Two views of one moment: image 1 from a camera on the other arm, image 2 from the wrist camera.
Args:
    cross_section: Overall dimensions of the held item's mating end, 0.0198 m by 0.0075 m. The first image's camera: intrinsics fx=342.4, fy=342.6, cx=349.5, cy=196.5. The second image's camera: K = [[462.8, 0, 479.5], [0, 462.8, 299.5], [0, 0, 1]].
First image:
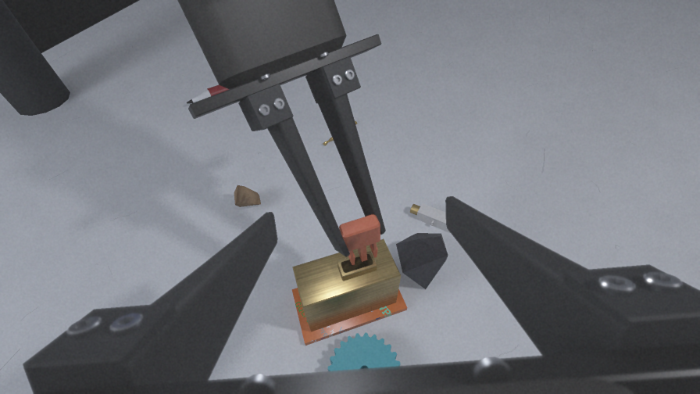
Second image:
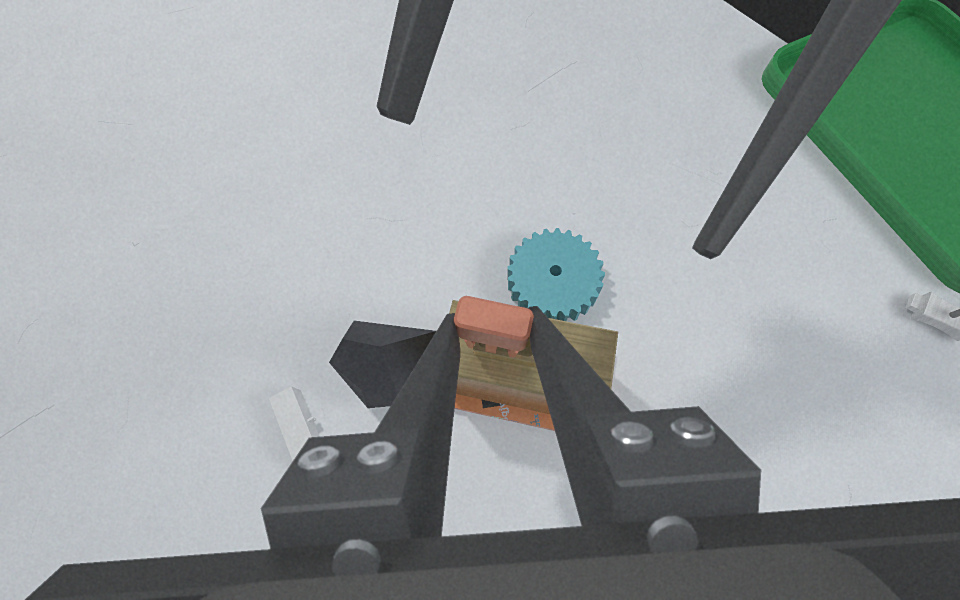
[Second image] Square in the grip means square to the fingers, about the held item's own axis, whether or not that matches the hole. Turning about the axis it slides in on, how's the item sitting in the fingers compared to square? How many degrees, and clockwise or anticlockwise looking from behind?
17 degrees clockwise
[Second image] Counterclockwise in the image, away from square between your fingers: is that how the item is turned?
No
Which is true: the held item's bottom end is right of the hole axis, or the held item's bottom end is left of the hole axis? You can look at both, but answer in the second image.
Left
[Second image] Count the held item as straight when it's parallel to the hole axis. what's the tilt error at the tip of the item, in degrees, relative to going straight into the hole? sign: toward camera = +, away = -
-3°
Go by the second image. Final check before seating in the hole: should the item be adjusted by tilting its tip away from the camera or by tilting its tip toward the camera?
It should be adjusted by tilting its tip 3° toward the camera.
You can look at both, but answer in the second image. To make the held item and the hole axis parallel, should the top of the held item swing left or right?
Left
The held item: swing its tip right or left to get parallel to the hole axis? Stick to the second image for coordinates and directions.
Right
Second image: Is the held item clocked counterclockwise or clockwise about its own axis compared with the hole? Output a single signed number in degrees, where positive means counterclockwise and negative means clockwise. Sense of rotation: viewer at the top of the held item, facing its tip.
-1
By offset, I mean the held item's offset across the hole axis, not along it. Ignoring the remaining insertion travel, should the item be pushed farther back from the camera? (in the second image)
Yes.
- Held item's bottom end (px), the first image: (362, 256)
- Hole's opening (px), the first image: (357, 263)
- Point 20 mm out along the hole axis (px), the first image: (356, 247)
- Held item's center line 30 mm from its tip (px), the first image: (360, 230)
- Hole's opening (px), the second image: (507, 341)
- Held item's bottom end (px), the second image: (492, 343)
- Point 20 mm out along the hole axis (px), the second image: (507, 325)
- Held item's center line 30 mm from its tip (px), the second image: (493, 322)
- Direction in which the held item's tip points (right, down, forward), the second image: [0.02, 0.31, 0.95]
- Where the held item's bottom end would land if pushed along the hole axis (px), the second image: (493, 344)
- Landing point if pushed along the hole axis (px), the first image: (362, 257)
